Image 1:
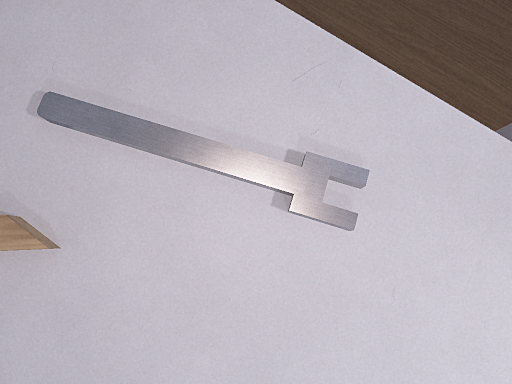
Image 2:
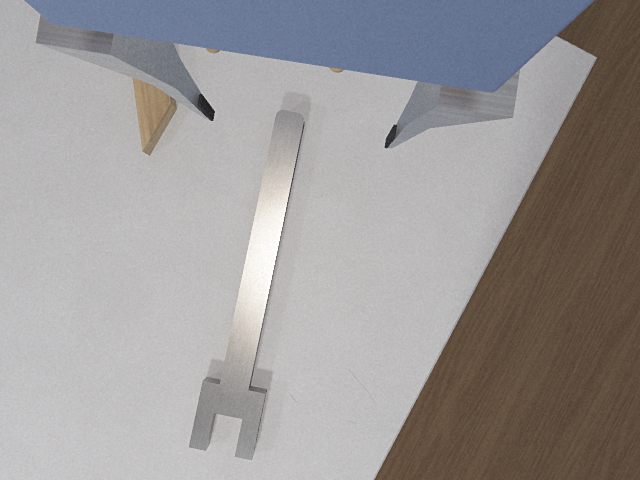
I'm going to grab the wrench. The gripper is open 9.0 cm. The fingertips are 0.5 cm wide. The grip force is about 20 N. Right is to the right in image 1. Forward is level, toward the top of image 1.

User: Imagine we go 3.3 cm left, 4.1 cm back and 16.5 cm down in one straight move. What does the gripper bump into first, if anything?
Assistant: The table
